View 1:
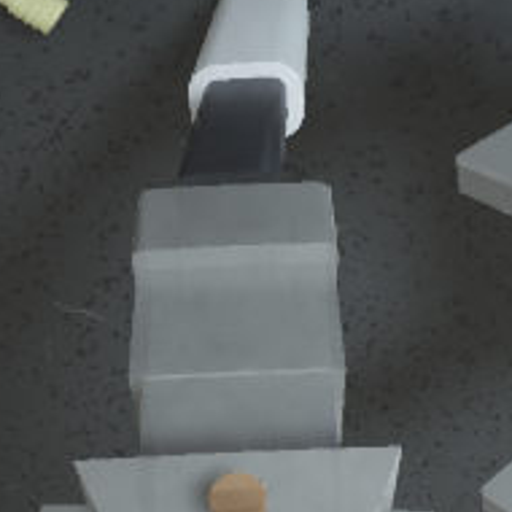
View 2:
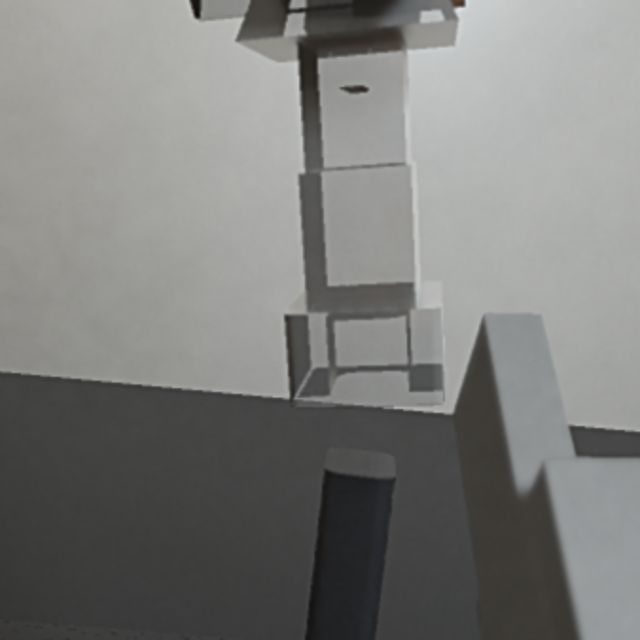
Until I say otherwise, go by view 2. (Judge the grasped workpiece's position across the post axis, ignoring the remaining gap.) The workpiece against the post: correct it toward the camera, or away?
away
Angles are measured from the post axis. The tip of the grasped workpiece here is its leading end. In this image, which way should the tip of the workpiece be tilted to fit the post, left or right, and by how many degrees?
Left, 9 degrees
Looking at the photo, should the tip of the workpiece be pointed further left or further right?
It should be pointed further left.
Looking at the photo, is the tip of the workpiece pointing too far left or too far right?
It's pointing too far right.
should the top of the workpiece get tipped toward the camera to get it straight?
no
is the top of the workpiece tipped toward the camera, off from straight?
yes
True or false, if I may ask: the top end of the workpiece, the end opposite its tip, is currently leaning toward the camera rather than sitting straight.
True
